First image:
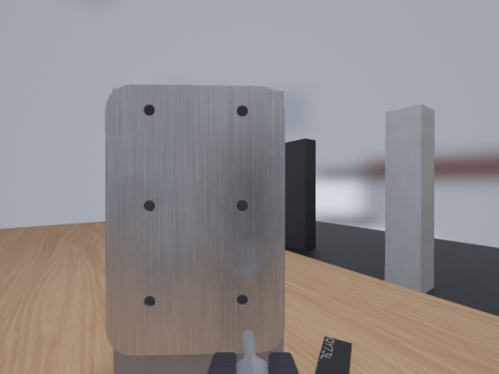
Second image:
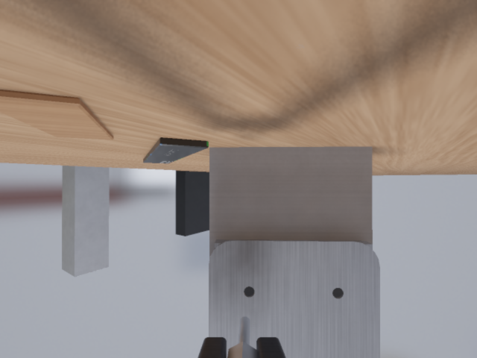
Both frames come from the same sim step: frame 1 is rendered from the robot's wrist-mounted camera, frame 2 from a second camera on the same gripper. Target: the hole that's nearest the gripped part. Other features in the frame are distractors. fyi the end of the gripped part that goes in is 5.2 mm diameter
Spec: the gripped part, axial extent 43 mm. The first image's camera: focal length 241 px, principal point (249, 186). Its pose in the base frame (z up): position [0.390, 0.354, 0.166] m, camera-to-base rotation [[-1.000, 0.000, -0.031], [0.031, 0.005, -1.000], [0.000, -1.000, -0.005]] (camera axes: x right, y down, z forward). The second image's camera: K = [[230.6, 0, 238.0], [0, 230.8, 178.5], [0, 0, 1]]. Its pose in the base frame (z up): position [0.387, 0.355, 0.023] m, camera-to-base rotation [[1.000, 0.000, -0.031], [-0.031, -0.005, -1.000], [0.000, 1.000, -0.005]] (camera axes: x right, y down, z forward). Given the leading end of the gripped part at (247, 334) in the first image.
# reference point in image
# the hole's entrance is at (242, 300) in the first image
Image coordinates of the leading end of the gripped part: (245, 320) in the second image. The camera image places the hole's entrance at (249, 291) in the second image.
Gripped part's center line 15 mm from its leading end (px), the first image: (249, 355)
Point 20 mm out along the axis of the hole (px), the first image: (242, 318)
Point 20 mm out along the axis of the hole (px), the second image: (249, 309)
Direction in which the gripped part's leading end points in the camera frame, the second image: [0.06, -0.02, 1.00]
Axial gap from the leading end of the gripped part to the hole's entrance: 32.5 mm
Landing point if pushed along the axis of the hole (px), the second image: (245, 290)
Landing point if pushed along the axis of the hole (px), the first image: (246, 302)

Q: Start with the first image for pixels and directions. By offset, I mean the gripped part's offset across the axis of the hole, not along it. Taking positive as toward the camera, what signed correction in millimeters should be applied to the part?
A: +1.2 mm

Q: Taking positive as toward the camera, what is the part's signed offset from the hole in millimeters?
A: -1.2 mm

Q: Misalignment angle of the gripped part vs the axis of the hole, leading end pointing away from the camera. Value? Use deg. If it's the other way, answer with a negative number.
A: +1.2

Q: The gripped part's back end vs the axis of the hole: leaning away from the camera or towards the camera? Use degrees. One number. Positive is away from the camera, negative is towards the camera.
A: -1.2

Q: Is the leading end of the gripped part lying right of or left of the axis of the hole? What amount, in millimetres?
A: 2.6 mm right

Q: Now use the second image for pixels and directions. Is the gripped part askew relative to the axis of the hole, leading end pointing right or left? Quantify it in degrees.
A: 1.8 deg right
